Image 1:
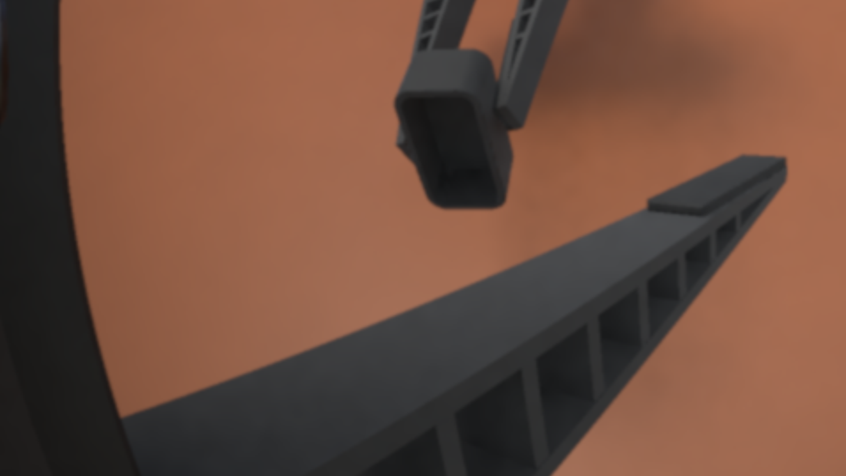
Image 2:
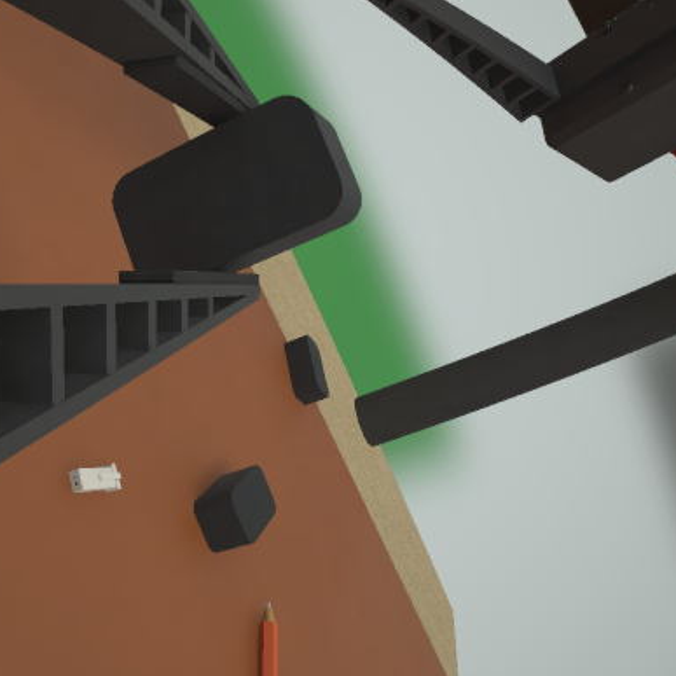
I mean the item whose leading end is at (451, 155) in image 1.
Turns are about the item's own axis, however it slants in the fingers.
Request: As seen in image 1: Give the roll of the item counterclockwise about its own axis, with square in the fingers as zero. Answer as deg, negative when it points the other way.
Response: -21

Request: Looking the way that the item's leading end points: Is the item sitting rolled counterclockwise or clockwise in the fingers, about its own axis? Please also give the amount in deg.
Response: counterclockwise, 21°
